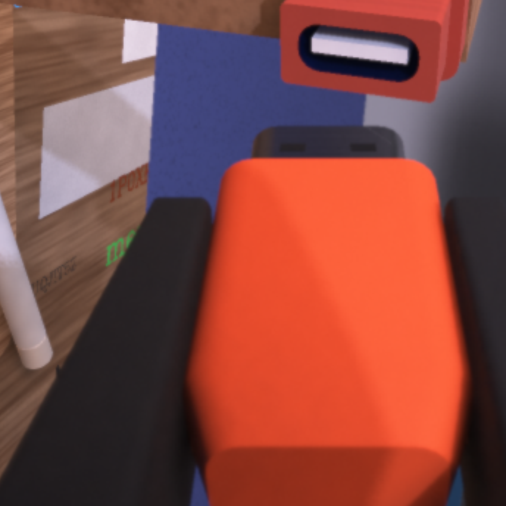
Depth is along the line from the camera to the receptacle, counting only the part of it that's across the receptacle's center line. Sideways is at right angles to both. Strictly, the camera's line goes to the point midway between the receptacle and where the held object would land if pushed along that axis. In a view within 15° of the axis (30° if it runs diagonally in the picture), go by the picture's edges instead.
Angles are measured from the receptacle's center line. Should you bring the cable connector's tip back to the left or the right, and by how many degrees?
The right, 14°

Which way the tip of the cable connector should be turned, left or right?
It should be turned to the right.

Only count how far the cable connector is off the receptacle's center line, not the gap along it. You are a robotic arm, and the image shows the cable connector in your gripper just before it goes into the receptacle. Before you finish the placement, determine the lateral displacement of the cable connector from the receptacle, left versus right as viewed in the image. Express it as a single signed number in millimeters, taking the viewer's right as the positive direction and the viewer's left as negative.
+2.1 mm

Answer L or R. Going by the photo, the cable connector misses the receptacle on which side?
R

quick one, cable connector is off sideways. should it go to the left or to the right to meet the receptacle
to the left
